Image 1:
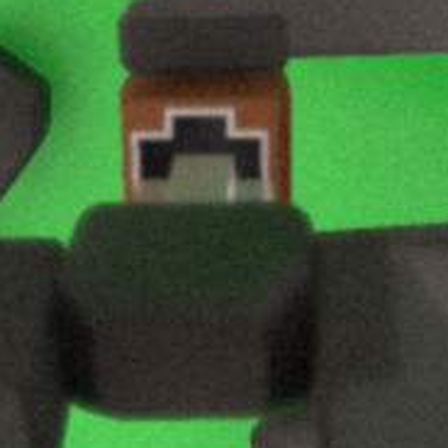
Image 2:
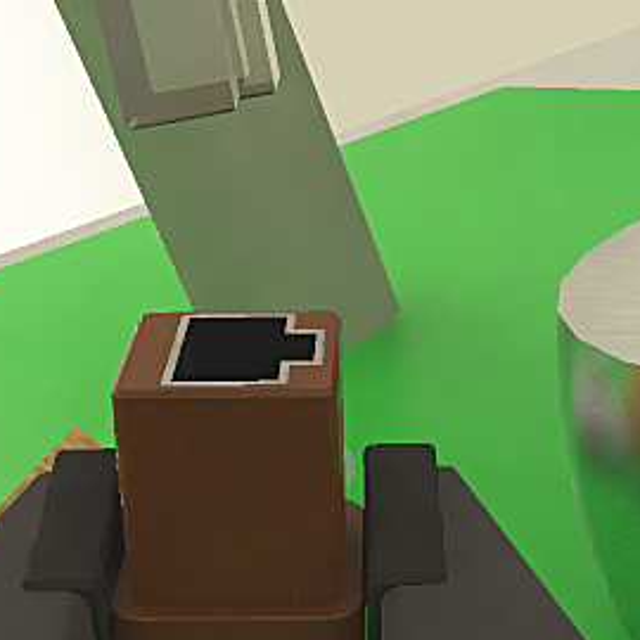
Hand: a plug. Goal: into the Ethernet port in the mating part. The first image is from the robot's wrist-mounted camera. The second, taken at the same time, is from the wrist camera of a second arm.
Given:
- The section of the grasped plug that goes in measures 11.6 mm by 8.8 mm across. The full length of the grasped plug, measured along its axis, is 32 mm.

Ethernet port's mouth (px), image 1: (200, 174)
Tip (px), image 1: (206, 215)
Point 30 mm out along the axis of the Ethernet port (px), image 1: (185, 223)
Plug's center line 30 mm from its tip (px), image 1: (183, 353)
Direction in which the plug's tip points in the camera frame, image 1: [-0.02, -0.40, 0.91]
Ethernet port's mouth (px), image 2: (231, 348)
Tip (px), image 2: (192, 102)
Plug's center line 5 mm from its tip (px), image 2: (173, 19)
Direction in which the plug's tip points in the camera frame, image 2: [0.18, 0.87, 0.46]
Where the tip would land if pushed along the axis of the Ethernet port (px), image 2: (208, 354)
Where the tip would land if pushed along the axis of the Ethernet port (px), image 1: (213, 189)
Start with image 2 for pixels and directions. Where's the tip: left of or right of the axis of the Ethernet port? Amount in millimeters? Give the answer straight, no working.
Left, 2 mm
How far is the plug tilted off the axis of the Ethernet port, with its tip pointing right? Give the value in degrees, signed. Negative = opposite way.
+9
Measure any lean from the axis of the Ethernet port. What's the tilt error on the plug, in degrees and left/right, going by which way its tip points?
9° right
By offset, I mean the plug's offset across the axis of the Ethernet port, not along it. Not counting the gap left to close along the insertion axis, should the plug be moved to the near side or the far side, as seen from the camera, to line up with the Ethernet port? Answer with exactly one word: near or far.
far
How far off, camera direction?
1 mm too close to the camera.
